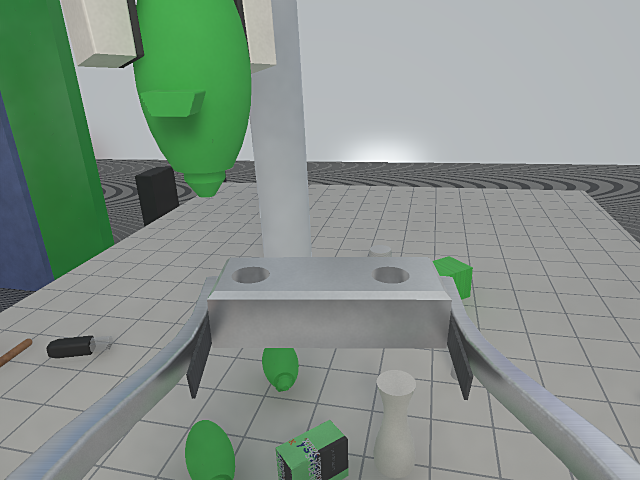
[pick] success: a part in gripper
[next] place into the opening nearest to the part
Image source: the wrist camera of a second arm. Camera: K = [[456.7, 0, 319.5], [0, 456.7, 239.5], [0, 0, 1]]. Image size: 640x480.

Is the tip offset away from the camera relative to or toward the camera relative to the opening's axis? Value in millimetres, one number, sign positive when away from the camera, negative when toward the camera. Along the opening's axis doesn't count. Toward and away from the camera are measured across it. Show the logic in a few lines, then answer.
Tip at [206, 195], opening at [250, 274]
Gap along the axis ≈ 22.2 mm
Pushed straight in, it lands at [215, 274]
Its miss has a component of 4.3 px away from the camera
Scale that way ≈ 1.59 px/mm
Offset = 4.3 / 1.59 = 2.7 mm
Answer: 2.7
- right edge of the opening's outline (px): [269, 272]
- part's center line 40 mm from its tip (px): [188, 21]
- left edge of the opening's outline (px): [231, 276]
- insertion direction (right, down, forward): [0.01, 0.93, 0.37]
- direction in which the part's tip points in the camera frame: [0.01, 0.93, 0.37]
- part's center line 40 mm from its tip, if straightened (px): [188, 21]
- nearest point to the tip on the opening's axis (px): [245, 195]
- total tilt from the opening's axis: 0 degrees
